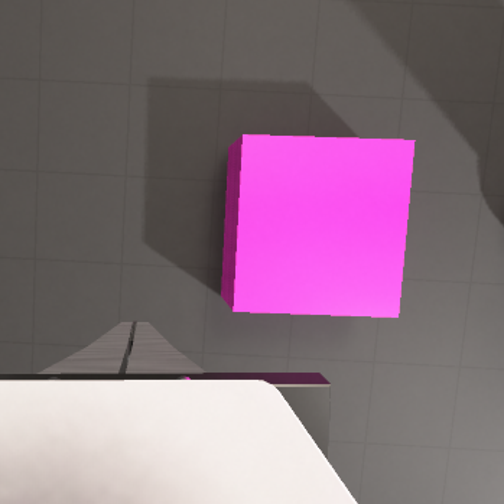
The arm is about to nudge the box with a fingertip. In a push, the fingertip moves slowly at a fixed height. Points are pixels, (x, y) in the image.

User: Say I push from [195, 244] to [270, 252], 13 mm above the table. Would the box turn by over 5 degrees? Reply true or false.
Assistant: true
